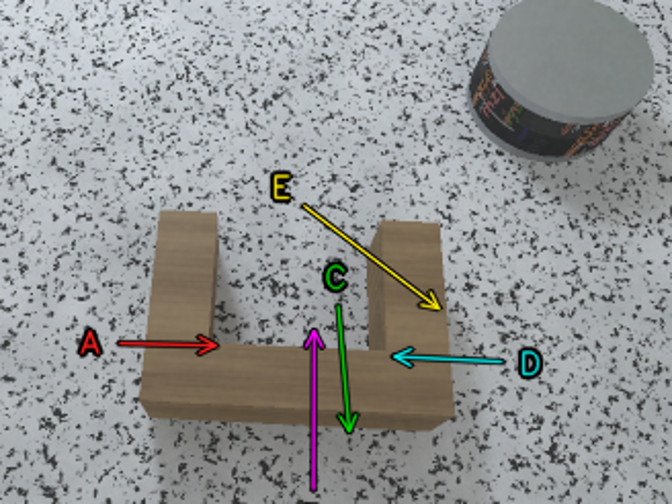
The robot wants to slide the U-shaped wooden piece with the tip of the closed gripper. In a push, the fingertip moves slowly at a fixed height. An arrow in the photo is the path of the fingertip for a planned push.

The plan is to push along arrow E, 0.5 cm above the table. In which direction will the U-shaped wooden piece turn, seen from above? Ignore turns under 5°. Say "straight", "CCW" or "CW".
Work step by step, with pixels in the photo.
The push goes from [304, 205] to [438, 308].
In the photo, it goes mostly right.
The center of mass is at [293, 339]. Projected to the push's height, it's at [291, 347].
The push's line passes above the center of mass.
Pushing right, above the center of mass, turns it clockwise.
Answer: CW
